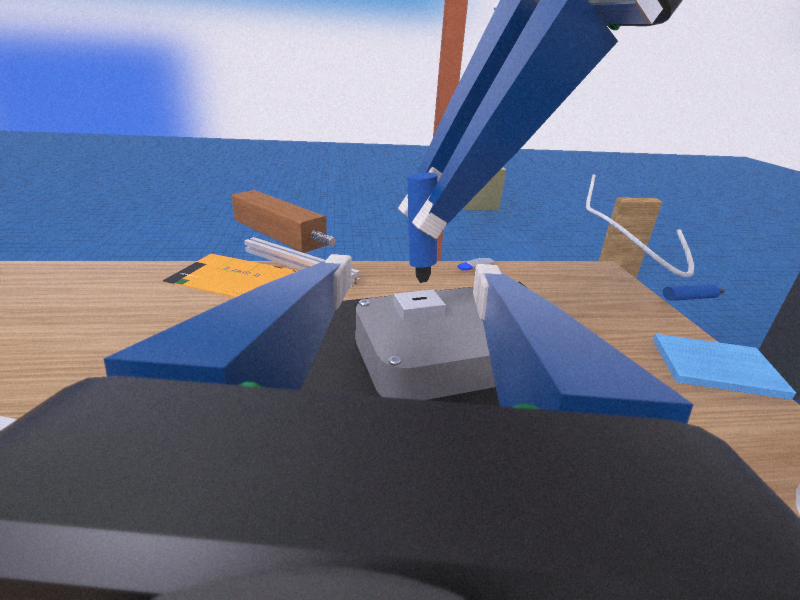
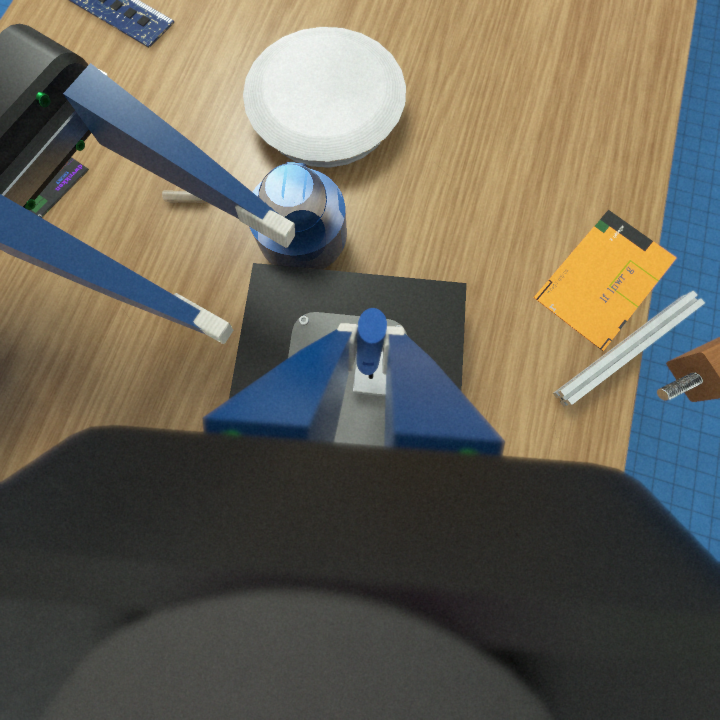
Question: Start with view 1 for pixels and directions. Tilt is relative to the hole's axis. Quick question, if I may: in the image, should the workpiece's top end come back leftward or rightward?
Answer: It should come back 5° rightward.
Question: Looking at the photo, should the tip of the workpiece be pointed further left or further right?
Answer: It should be pointed further left.
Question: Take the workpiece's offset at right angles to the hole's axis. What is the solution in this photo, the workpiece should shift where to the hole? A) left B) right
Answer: A
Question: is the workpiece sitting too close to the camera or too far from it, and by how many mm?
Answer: too close to the camera, 1.9 mm
